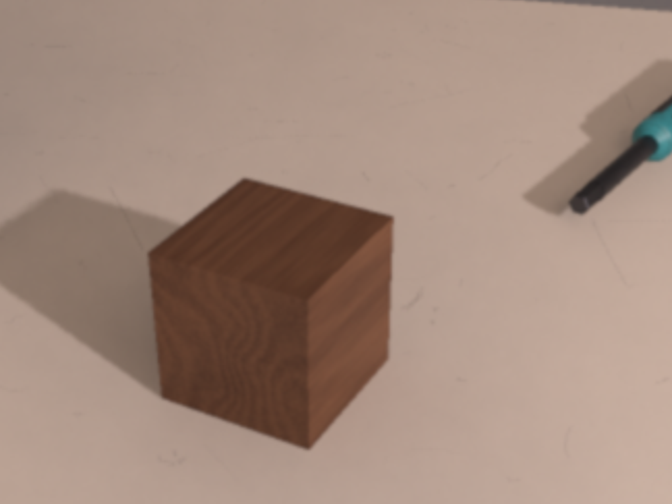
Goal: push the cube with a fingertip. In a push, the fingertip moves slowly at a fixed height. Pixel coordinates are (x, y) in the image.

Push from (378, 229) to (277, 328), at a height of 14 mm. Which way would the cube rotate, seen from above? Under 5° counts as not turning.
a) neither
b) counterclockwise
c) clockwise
a
